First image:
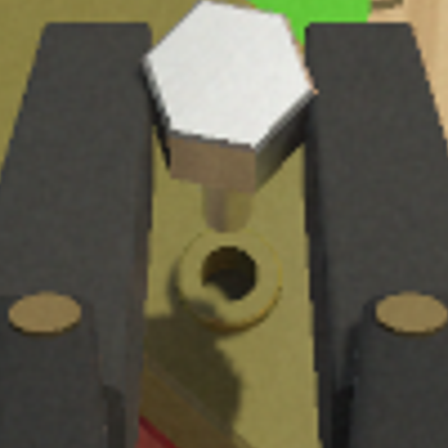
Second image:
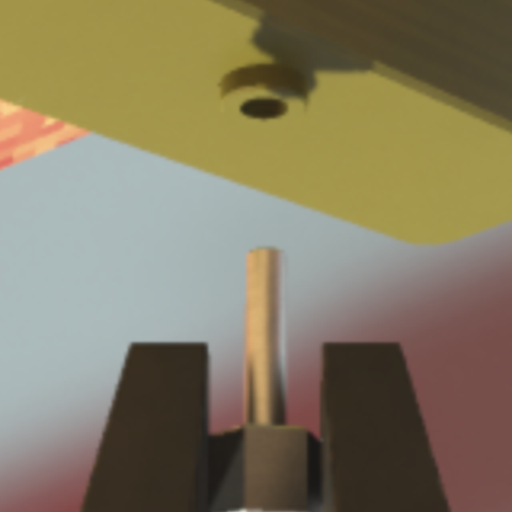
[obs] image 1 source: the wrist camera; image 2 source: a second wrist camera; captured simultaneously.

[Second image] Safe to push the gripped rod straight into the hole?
Yes. It's lined up and straight, so push it straight in.
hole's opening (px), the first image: (229, 273)
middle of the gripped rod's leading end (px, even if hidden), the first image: (226, 210)
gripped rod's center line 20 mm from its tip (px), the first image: (227, 132)
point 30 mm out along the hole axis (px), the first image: (229, 168)
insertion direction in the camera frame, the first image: [0.00, 0.35, 0.94]
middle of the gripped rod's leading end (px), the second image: (266, 253)
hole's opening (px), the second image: (264, 108)
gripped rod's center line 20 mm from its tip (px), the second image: (265, 416)
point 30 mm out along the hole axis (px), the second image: (264, 345)
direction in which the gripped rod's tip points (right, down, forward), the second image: [0.00, -0.97, 0.24]
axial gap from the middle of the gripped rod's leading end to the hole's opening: 18 mm
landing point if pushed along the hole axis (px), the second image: (266, 109)
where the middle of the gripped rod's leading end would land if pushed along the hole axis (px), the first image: (226, 272)

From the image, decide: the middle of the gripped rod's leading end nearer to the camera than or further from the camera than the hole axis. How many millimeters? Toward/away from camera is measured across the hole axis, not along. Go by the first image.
0 mm
